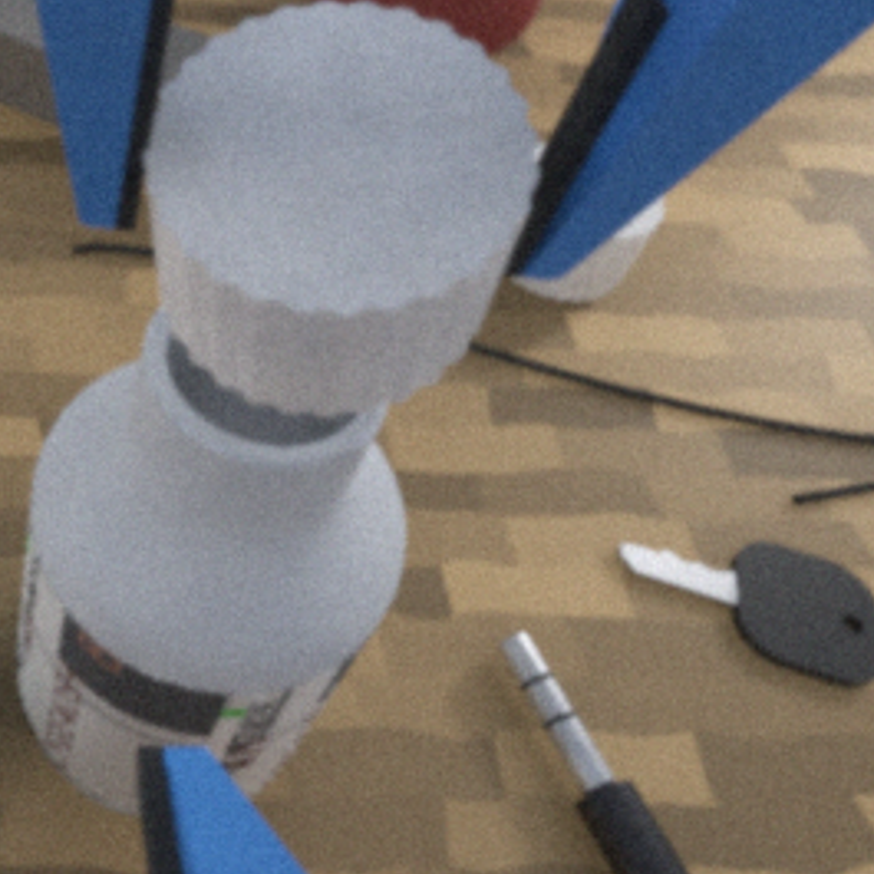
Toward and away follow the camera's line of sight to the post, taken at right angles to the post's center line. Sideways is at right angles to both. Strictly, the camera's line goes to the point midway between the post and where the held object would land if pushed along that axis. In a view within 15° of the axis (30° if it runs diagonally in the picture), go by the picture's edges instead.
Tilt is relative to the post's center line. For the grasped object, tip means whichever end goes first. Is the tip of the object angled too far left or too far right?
Too far right

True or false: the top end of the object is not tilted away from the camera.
True

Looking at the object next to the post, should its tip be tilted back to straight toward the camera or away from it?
Its tip should be tilted back toward the camera.

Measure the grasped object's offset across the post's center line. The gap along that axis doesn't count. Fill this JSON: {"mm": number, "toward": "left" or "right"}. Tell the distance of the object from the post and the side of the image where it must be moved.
{"mm": 2.1, "toward": "left"}

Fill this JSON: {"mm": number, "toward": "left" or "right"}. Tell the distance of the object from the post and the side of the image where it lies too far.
{"mm": 2.1, "toward": "right"}

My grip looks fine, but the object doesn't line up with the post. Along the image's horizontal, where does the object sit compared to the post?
To the right of it.
